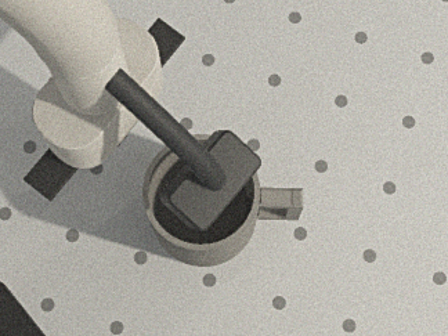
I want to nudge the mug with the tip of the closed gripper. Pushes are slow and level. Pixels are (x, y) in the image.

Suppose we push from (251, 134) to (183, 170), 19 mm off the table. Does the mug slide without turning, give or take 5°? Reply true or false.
false
